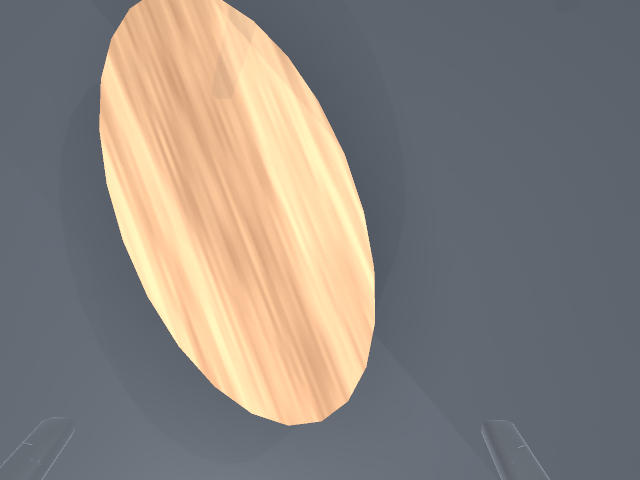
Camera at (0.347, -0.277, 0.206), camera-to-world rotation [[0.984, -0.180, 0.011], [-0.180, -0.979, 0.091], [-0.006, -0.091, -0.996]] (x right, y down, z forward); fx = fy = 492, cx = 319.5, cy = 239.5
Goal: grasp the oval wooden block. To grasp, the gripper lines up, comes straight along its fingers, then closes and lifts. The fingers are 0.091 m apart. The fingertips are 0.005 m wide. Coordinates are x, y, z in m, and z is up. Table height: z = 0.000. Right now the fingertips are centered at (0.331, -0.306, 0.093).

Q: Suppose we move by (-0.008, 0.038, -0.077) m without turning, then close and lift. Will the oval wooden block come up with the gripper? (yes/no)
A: yes

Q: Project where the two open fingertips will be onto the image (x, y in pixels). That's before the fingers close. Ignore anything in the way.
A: (141, 273) and (376, 274)

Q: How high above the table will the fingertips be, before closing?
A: 0.016 m
